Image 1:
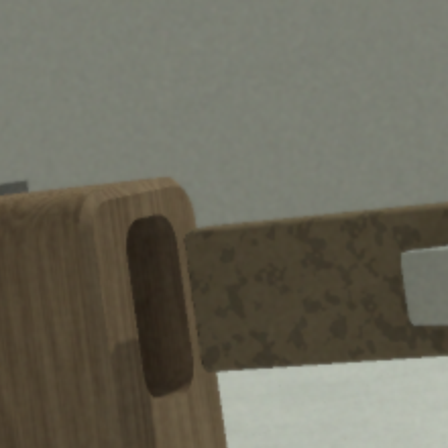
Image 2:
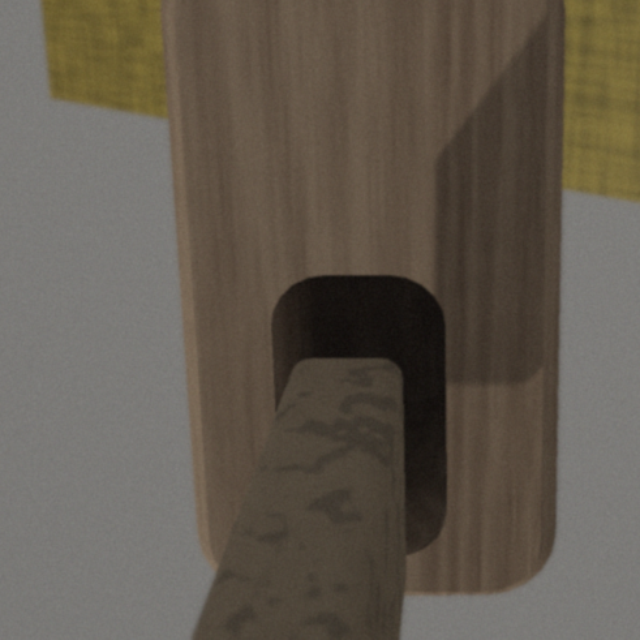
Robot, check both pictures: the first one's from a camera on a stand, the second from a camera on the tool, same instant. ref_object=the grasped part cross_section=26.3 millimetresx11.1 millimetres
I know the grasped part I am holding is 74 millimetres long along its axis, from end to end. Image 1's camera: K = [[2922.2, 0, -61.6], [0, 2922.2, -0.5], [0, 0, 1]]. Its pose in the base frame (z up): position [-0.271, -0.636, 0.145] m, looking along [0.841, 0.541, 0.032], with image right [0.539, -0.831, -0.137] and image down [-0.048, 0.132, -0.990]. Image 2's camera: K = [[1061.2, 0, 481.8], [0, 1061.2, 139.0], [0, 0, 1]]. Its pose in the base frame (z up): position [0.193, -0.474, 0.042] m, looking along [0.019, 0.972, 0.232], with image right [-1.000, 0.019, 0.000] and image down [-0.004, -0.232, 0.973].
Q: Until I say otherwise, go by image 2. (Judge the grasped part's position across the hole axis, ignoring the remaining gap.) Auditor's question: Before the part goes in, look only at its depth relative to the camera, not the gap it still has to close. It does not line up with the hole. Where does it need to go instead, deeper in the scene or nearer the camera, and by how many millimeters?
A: Nearer the camera, 0.8 mm
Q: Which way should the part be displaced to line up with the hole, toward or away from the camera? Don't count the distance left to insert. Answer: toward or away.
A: toward
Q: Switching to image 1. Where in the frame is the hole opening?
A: [160, 307]
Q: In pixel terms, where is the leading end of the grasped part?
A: [206, 298]
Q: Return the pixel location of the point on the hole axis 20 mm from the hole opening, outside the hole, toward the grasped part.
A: [254, 299]
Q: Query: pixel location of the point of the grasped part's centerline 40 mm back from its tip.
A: [402, 282]
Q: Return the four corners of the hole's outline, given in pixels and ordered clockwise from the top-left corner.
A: [122, 222], [172, 210], [197, 389], [147, 406]
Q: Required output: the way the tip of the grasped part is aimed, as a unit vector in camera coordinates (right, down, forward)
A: [-0.82, 0.13, 0.56]
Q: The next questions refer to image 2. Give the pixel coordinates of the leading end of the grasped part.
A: [350, 476]
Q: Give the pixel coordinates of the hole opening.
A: [361, 420]
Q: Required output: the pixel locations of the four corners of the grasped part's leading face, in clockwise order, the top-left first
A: [294, 360], [398, 360], [403, 586], [304, 586]
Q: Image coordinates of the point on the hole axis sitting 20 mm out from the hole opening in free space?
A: [337, 526]
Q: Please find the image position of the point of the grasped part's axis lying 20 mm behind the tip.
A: [322, 606]
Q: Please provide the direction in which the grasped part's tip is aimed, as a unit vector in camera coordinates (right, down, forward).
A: [-0.01, -0.23, 0.97]
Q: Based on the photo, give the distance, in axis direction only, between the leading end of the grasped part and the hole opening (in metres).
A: 0.0101 m
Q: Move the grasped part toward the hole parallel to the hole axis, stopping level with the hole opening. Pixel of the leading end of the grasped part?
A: [361, 427]
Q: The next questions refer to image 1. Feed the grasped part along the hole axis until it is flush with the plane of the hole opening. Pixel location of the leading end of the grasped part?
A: [159, 302]
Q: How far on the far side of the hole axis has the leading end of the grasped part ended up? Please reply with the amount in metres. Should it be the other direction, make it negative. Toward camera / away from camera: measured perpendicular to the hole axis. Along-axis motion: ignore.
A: -0.0001
